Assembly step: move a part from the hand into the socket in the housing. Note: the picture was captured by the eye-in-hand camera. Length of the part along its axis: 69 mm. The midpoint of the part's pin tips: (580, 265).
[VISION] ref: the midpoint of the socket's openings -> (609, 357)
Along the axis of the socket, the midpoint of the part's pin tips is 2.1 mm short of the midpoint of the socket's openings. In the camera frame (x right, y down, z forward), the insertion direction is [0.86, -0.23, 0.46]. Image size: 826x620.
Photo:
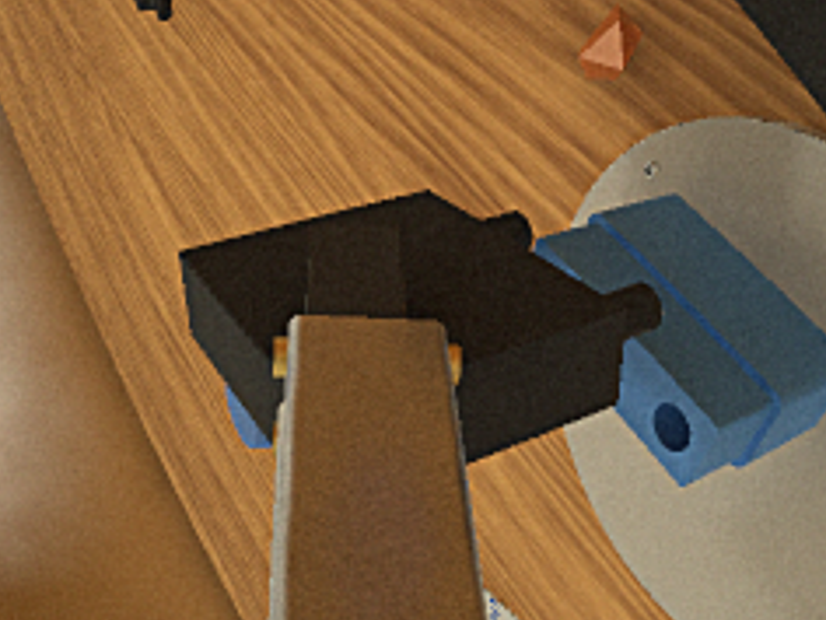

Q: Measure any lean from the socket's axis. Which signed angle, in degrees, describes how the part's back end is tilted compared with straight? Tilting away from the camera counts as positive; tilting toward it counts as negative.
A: +4°

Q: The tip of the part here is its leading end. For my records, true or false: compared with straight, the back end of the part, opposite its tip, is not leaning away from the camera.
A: False

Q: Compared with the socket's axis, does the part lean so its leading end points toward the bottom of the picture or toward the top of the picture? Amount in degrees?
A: 0°

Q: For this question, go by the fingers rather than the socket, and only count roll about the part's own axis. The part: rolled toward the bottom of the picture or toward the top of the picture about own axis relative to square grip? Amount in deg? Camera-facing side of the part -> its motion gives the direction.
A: Up, 16°

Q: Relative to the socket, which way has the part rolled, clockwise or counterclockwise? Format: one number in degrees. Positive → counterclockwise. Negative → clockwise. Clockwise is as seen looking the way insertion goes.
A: +19

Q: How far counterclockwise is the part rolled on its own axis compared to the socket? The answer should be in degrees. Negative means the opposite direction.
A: +19

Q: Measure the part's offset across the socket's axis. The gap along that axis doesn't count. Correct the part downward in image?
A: Yes

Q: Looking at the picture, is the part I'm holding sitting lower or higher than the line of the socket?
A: higher
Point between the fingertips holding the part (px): (347, 309)
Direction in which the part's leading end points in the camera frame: [0.88, -0.25, 0.40]
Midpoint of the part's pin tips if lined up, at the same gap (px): (601, 360)
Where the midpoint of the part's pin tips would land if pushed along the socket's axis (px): (588, 262)
